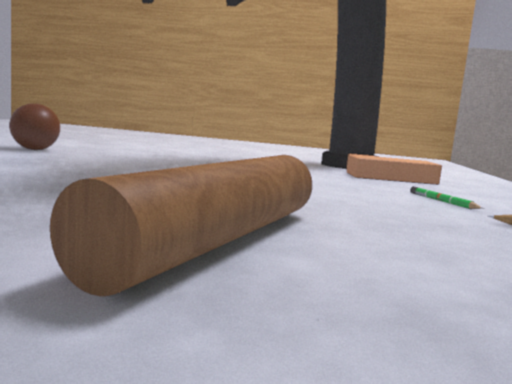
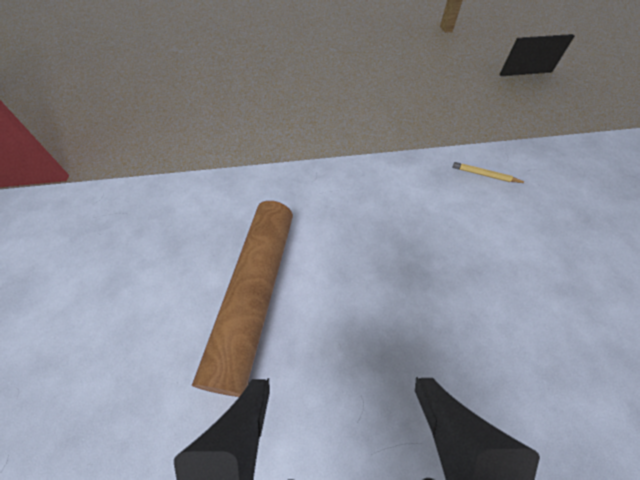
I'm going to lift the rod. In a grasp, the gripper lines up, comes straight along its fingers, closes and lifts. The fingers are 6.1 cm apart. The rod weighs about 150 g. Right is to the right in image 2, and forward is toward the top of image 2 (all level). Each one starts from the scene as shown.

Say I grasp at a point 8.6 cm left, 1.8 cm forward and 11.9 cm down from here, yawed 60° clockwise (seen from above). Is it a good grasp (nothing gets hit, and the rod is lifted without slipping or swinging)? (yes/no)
no

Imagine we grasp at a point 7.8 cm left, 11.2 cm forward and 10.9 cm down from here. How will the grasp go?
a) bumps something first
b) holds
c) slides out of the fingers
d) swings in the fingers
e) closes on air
c

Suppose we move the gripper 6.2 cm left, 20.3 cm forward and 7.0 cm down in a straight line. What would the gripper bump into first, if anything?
Nothing

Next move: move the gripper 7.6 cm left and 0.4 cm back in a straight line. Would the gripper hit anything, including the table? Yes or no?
No

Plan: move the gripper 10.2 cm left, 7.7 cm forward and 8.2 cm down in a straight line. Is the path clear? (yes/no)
yes
